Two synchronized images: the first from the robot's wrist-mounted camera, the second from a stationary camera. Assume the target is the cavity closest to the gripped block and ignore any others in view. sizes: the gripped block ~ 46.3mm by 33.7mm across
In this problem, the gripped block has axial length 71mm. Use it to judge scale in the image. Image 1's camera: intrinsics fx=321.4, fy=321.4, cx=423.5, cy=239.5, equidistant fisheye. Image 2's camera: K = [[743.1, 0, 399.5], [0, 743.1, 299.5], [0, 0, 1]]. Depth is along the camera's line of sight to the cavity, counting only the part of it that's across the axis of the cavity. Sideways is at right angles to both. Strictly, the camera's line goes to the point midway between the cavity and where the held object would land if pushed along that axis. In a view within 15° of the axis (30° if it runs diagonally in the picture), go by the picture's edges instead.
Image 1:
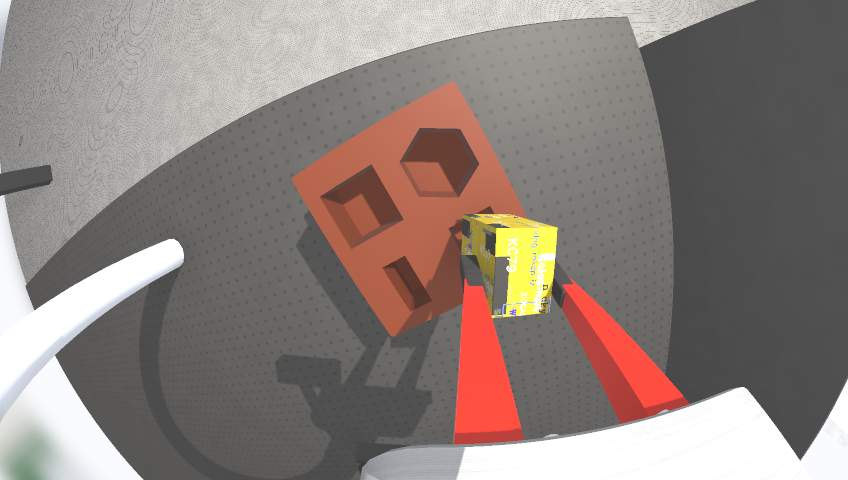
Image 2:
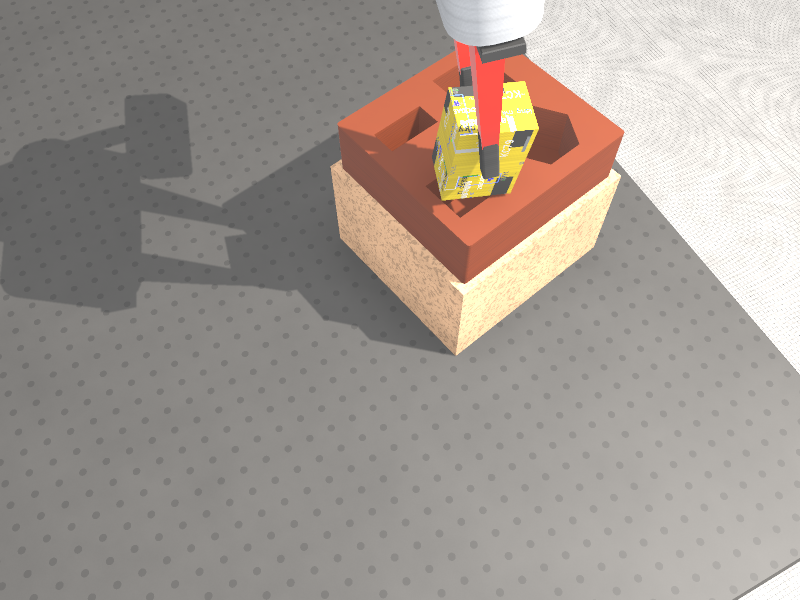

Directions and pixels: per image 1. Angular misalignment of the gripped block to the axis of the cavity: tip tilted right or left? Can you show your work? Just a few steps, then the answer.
Tip at (484, 246)
50 mm back along its center line: (510, 263)
If it were straight, that would be at (498, 270)
The difference has a component of 14.1 px right
At about 1.77 px/mm, that's 14.1 / 1.77 = 8.0 mm
Its back end leans asin(8.0 / 50) = 9° that way, so its tip points left
=> left

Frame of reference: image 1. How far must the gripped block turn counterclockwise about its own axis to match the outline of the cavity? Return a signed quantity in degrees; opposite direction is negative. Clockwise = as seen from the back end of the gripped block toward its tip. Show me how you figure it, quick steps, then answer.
Across its tip, its midline runs from (483, 277) to (485, 213)
Matched to the cavity, that would run from (498, 272) to (469, 218)
So it's rolled about 30° clockwise
=> 30

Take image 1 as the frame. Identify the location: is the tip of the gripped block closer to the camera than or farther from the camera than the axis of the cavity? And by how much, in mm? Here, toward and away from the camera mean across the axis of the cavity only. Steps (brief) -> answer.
Image 1: tip at (484, 246), cavity at (483, 244)
Image 2: tip at (470, 175), cavity at (468, 183)
Let g be the gap along the axis, d the offset away from image 1's camera, and s the offset to the right in image 1
s ≈ -0.1 mm
In image 1 it looks 1.2 mm out along the axis: 0.31 g + 0.95 d = 1.2
In image 2 it looks 5.5 mm out along the axis: 0.63 g - 0.6 d - 0.5 s = 5.5
Solving: g = 7.5 mm, d = -1.2 mm
=> 1.2 mm closer
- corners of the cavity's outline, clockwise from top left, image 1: (448, 228), (490, 205), (517, 260), (477, 281)
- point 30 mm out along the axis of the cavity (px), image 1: (491, 257)
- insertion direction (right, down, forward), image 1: [0.02, -0.25, 0.97]
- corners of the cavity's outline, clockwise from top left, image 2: (425, 186), (476, 151), (512, 180), (460, 217)
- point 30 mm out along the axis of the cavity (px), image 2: (472, 153)
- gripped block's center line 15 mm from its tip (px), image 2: (475, 162)
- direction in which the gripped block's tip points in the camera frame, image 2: [-0.09, 0.39, 0.92]
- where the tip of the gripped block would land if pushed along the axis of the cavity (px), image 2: (469, 182)
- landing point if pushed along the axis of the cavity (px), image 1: (482, 243)
